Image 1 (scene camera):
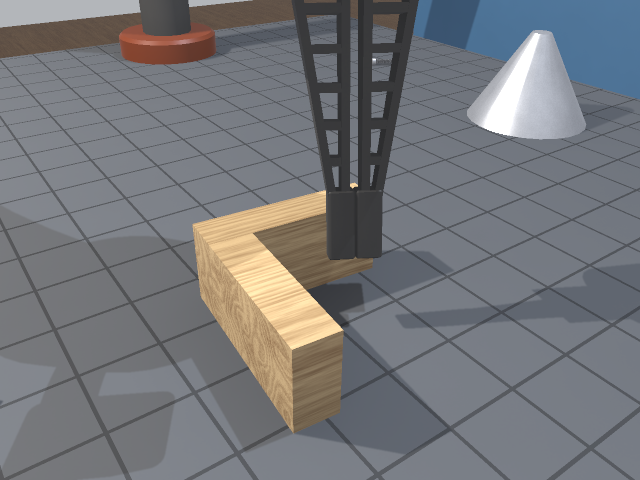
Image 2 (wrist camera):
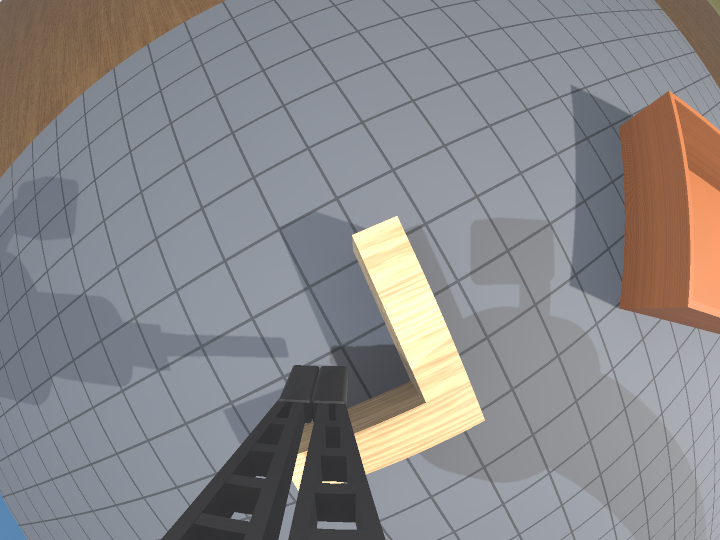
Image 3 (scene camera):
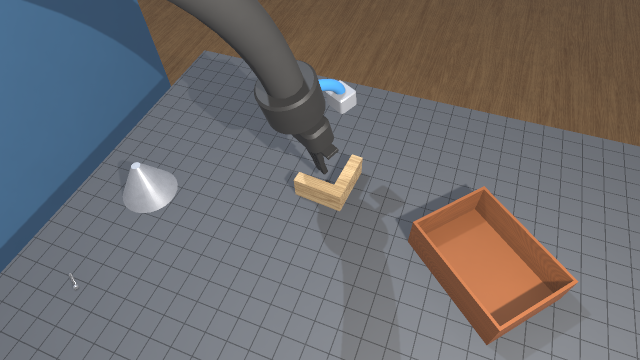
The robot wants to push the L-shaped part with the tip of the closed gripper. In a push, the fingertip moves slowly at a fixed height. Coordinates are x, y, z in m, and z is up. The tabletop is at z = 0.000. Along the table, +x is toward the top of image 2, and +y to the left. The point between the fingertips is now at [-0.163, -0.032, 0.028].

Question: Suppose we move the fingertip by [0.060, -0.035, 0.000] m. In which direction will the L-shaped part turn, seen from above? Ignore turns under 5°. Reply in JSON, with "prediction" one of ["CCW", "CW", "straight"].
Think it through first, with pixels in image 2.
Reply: The push goes from [320, 375] to [414, 211].
In image 2, it goes mostly up.
The center of mass is at [392, 375]. Projected to the push's height, it's at [395, 381].
The push's line passes left of the center of mass.
Pushing up, left of the center of mass, turns it clockwise.
Answer: {"prediction": "CW"}

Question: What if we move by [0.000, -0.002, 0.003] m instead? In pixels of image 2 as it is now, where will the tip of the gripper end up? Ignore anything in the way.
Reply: [326, 377]

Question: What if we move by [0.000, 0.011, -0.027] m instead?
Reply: [302, 362]

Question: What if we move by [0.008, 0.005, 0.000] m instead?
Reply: [305, 354]

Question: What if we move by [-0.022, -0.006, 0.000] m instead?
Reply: [338, 430]
